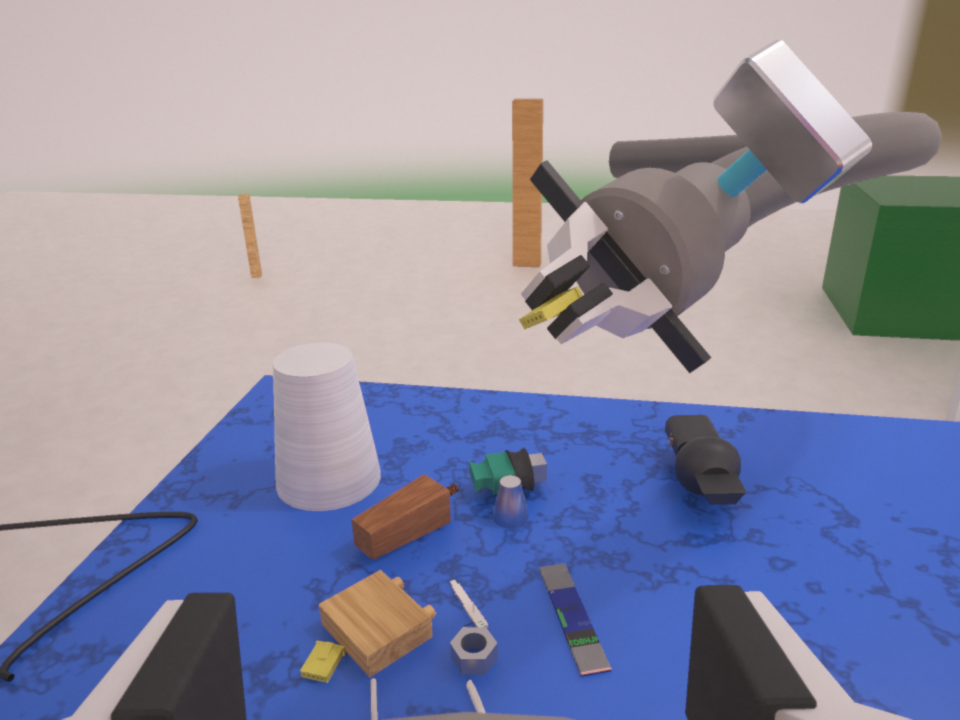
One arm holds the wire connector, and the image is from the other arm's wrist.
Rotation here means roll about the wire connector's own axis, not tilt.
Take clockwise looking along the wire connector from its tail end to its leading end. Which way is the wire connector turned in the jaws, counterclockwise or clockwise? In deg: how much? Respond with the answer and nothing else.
counterclockwise, 15 degrees

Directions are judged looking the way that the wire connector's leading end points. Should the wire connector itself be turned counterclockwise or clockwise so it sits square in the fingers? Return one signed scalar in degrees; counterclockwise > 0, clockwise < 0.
-15

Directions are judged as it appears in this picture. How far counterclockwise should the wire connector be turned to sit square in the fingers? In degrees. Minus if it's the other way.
15

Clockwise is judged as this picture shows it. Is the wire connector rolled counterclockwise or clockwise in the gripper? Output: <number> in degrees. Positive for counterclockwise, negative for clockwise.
-15

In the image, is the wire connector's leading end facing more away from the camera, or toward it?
toward
